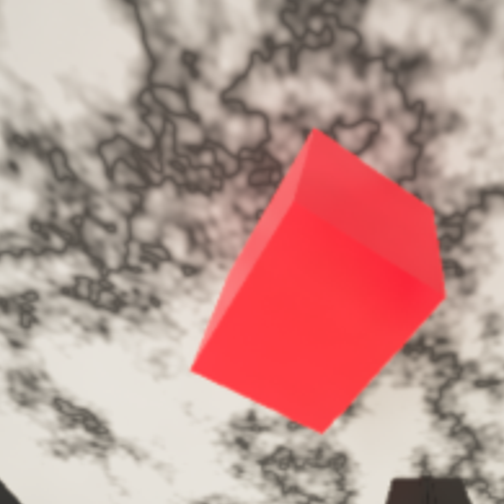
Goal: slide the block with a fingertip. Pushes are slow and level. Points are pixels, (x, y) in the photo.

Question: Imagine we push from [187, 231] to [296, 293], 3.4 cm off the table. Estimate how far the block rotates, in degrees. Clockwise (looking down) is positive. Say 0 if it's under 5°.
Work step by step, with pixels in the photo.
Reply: In the photo, it goes mostly right.
The center of mass is at [318, 284]. Projected to the push's height, it's at [315, 302].
The push's line passes through the center of mass.
Pushing right, through the center of mass, slides it with almost no turn.
Answer: 0
